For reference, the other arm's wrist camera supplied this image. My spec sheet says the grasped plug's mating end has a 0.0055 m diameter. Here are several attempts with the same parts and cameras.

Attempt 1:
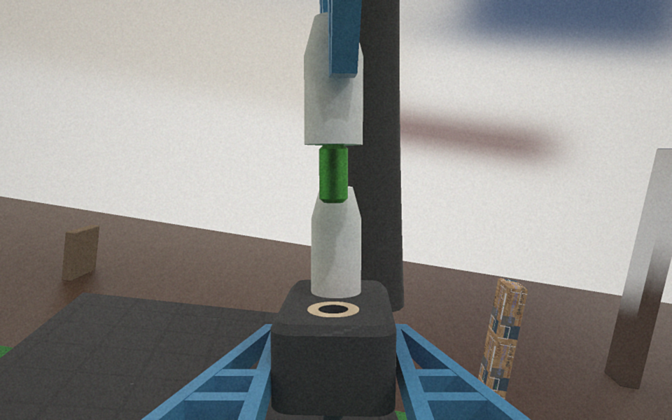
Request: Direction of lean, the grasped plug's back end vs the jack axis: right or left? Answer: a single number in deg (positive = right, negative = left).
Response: 0
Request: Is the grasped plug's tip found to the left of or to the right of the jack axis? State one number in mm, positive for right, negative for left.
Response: 0.0
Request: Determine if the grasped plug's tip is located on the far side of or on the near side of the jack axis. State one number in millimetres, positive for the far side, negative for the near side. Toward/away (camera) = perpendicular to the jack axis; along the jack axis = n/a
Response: 0.0
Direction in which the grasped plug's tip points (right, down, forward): [0.00, 1.00, 0.10]

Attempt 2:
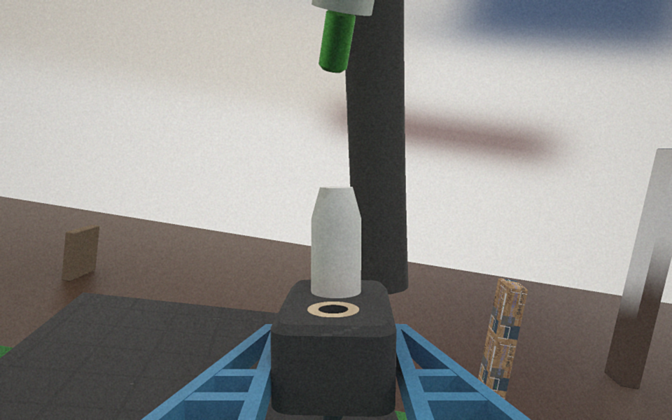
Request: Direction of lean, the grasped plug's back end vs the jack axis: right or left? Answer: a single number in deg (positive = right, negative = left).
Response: 9
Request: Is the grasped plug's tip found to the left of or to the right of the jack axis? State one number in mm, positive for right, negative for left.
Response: -0.3
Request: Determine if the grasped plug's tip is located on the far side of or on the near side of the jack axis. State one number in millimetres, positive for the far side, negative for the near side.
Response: 2.5
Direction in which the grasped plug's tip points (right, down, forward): [-0.16, 0.87, 0.46]

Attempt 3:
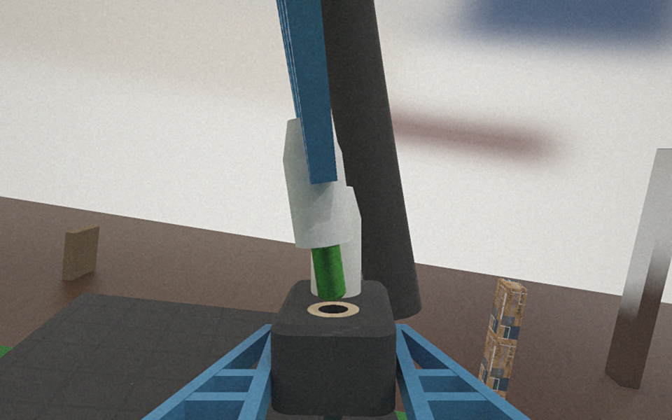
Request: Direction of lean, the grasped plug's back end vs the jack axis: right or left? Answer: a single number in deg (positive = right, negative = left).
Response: -8
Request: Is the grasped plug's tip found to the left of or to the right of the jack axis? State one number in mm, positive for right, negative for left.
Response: -0.1
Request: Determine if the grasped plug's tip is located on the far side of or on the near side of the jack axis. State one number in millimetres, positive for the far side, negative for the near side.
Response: -1.9
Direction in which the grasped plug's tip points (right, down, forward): [0.14, 0.98, 0.11]
